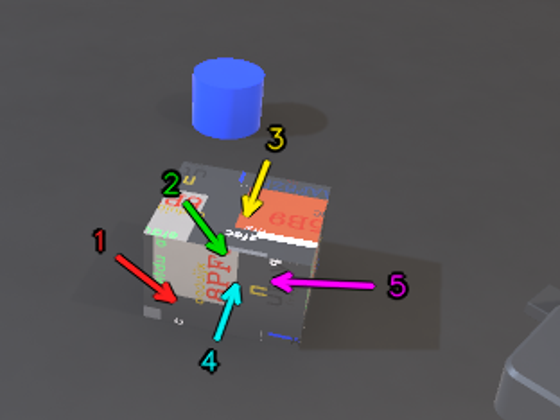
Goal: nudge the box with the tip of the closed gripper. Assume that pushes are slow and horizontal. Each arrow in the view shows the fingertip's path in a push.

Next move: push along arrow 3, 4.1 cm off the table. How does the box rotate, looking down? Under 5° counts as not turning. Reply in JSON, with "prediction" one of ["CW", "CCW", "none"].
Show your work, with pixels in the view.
The push goes from (266, 162) to (247, 213).
In the view, it goes mostly down.
The center of mass is at (238, 250). Projected to the push's height, it's at (239, 236).
The push's line passes through the center of mass.
Pushing down, through the center of mass, slides it with almost no turn.
Answer: {"prediction": "none"}
